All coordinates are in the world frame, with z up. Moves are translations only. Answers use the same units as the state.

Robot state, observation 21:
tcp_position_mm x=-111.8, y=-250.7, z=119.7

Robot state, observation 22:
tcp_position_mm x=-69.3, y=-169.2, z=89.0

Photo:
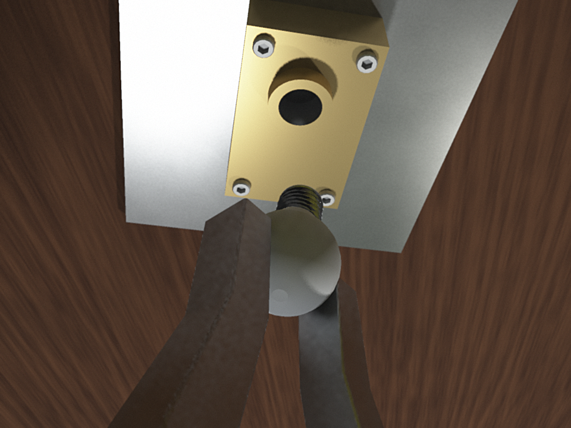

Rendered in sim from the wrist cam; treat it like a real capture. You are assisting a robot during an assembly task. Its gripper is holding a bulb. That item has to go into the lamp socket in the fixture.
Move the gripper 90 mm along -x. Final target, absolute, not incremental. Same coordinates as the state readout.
x=-159.3, y=-169.2, z=89.0
